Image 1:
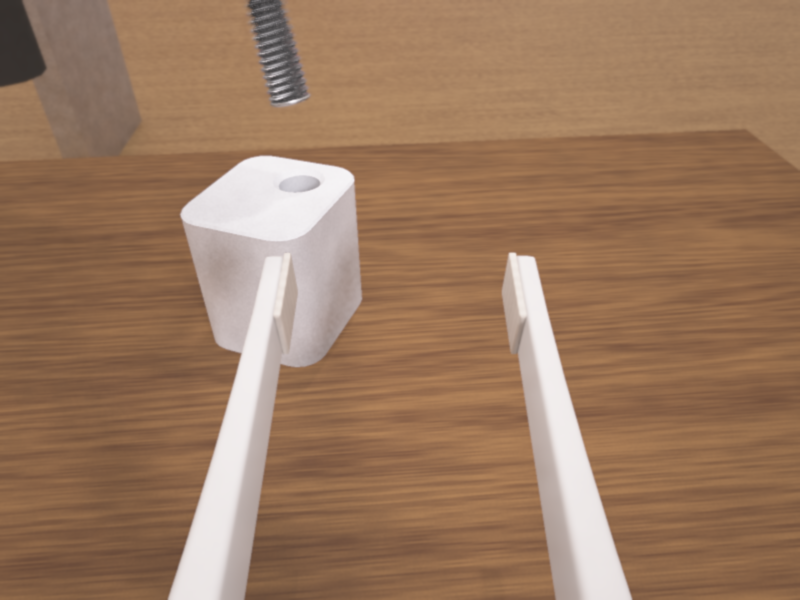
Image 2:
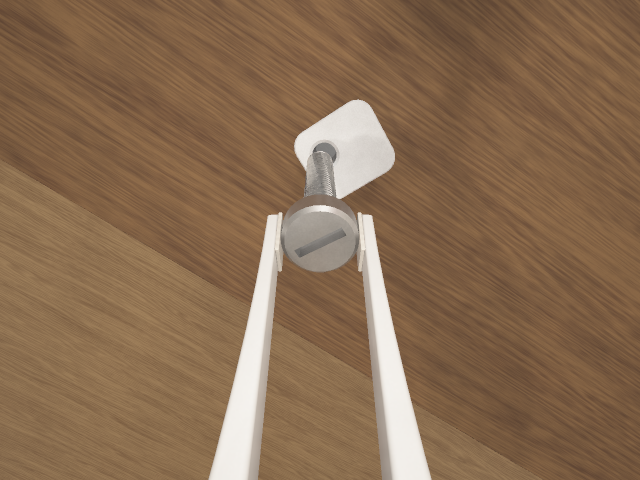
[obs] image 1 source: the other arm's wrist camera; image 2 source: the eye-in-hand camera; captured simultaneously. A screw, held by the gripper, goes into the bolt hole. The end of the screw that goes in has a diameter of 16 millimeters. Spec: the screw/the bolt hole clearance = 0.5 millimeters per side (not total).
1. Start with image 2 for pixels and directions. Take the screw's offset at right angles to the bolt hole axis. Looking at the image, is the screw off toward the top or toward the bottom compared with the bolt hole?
It's off toward the bottom of the image.
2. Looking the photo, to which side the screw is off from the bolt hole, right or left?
Left
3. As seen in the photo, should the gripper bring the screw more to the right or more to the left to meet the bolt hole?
It should bring it more to the right.
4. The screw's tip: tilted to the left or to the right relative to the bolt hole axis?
Left
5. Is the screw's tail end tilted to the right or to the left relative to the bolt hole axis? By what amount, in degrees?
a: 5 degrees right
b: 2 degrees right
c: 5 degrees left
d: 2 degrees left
b
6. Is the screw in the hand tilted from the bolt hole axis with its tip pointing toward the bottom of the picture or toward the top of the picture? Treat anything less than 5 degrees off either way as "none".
Up
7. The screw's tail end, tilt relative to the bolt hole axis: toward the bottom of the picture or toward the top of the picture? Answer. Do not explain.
Down
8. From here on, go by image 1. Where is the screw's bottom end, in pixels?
(290, 101)
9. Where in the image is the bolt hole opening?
(299, 180)
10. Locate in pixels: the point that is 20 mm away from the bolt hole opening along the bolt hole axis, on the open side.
(292, 133)
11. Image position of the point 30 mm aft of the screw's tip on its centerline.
(267, 14)
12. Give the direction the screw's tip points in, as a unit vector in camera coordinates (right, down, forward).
[0.18, 0.85, 0.49]
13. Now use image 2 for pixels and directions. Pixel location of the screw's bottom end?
(319, 163)
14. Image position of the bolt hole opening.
(324, 155)
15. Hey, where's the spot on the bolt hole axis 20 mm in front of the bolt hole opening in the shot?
(323, 158)
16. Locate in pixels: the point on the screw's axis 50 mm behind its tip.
(319, 198)
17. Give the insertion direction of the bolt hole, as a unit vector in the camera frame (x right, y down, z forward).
[0.04, -0.32, 0.94]
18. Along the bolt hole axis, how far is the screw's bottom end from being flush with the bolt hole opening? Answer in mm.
31.5 mm
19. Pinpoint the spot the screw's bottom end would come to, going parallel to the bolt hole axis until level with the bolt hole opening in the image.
(321, 158)
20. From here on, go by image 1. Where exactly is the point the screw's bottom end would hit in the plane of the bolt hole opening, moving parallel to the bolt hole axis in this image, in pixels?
(300, 177)
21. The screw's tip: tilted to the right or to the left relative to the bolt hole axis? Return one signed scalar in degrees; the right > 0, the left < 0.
8
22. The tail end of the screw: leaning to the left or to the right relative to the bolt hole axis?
Left
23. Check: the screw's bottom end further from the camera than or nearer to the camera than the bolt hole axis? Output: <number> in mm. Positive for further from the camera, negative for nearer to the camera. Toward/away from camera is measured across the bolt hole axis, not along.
2.3
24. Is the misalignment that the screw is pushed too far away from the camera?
Yes
